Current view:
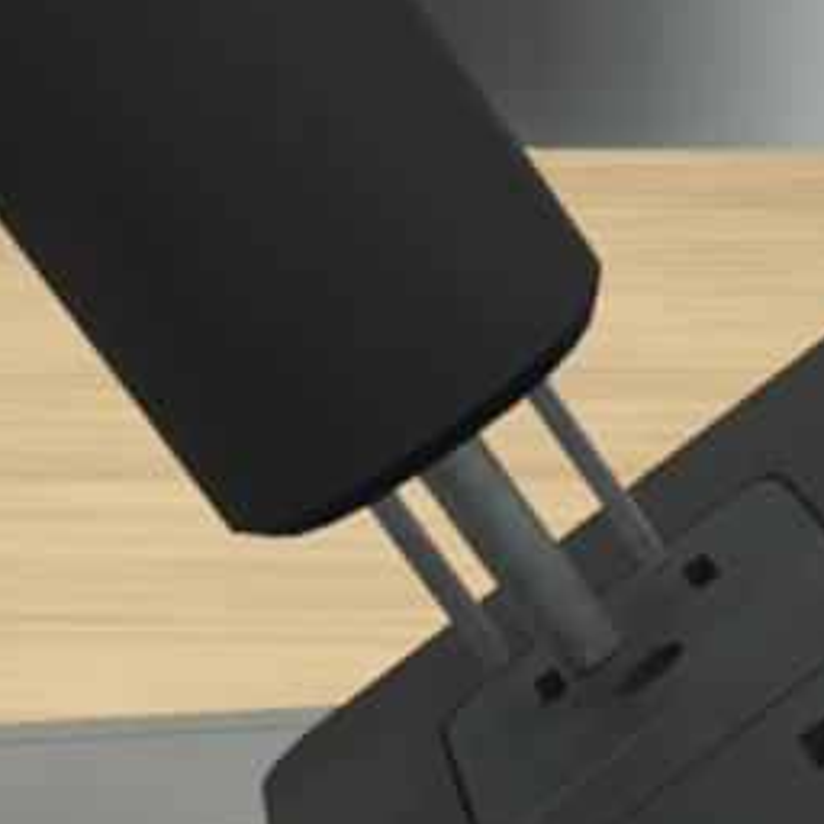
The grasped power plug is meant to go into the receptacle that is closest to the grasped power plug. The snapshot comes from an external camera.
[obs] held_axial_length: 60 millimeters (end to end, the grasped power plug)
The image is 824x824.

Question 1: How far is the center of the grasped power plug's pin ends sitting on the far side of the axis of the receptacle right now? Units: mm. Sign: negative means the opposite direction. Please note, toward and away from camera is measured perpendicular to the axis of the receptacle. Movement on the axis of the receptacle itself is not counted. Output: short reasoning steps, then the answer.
Tip at (585, 632), receptacle at (635, 647)
Gap along the axis ≈ 2.3 mm
Pushed straight in, it lands at (606, 658)
Its miss has a component of 9.1 px away from the camera
Scale that way ≈ 4.21 px/mm
Offset = 9.1 / 4.21 = 2.2 mm
Final answer: 2.2

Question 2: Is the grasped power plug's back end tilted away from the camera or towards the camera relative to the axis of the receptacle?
towards
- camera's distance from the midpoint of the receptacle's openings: 23.5 cm
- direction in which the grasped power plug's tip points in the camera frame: [0.54, 0.78, 0.30]
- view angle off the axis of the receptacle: 74°
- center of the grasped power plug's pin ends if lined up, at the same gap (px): (615, 620)
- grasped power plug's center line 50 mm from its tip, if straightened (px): (112, 27)
